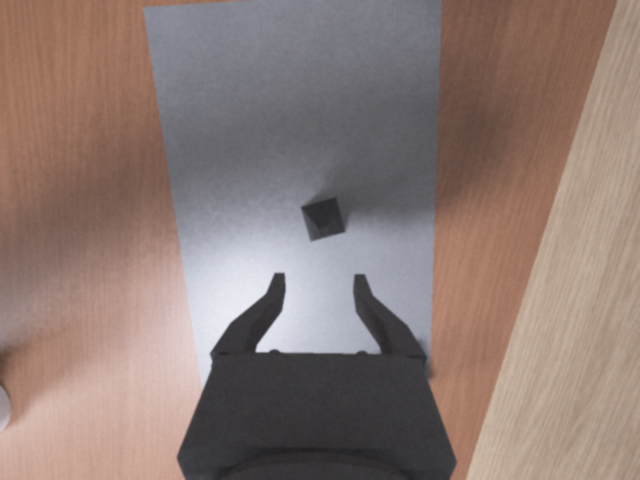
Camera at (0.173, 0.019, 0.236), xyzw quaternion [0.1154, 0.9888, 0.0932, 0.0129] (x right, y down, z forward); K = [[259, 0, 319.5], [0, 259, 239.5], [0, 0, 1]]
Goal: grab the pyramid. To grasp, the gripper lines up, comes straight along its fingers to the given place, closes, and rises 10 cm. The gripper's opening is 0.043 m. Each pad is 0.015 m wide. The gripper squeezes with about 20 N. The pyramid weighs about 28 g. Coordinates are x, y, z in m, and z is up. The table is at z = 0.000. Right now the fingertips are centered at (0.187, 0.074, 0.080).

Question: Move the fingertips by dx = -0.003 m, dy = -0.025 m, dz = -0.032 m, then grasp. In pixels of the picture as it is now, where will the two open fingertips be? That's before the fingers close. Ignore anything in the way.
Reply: (286, 234) and (344, 235)

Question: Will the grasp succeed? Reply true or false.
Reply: true
